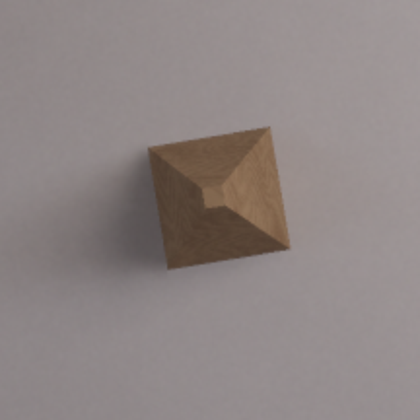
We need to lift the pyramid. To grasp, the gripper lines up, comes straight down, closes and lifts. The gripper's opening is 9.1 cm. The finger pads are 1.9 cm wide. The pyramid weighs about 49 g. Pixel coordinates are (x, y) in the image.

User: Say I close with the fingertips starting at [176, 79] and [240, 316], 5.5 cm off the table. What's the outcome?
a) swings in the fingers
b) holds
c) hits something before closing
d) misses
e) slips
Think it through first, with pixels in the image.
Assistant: Way in: clear.
The fingers overlap it by 2.8 cm from their tips.
Width at the pads: 2.2 cm
Once gripped, the pads press on it about 15° from head-on.
Weight: about 49 g
Center of mass: [217, 197], 0.2 cm horizontally from the middle of where it's gripped
The pads can hold that.
Answer: b
